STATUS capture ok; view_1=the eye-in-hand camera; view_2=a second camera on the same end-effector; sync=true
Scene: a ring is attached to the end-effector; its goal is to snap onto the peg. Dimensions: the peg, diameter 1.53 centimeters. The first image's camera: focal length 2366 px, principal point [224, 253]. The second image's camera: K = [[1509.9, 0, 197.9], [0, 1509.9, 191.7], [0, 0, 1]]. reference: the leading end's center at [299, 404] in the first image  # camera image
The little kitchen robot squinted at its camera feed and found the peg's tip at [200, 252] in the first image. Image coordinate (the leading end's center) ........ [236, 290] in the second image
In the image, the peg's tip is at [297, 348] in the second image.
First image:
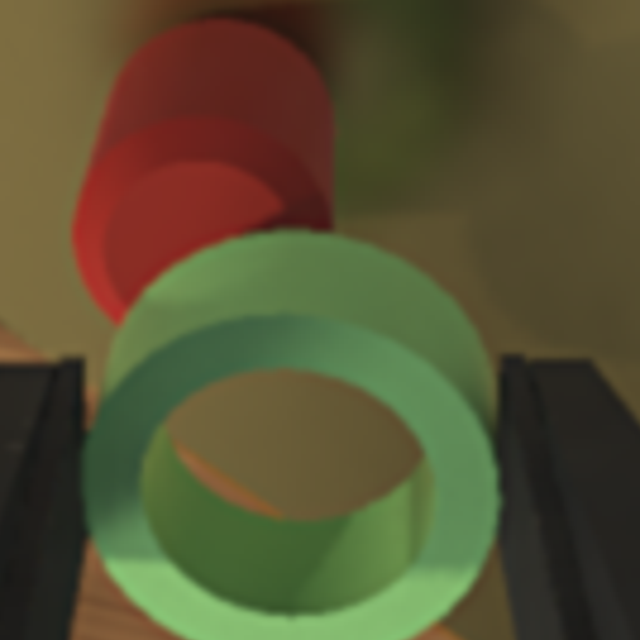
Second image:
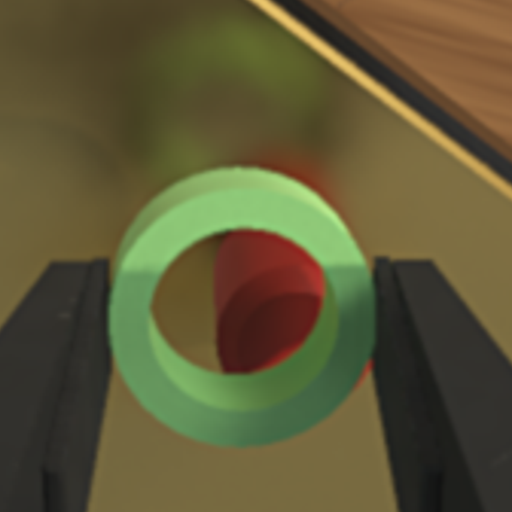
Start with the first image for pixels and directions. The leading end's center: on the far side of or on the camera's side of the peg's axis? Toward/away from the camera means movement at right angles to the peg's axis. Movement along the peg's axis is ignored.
far side
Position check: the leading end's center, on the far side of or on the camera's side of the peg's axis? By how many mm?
far side, 7 mm
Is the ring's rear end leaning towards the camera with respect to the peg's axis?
no
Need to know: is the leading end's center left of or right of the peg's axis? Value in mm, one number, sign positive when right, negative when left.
+7
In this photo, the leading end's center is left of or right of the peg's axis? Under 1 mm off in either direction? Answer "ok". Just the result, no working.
right
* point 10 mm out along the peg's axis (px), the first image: [188, 324]
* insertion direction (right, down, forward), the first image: [0.05, -0.39, 0.92]
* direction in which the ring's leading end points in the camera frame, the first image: [0.09, -0.46, 0.88]
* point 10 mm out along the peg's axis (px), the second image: [304, 391]
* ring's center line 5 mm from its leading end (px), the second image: [240, 305]
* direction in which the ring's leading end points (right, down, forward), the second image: [-0.04, -0.19, 0.98]
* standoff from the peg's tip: 4 mm
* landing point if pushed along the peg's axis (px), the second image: [235, 274]
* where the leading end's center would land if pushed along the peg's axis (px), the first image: [300, 370]
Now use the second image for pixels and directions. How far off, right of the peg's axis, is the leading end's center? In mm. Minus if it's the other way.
-5
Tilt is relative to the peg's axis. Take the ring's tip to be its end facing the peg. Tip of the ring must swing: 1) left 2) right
2
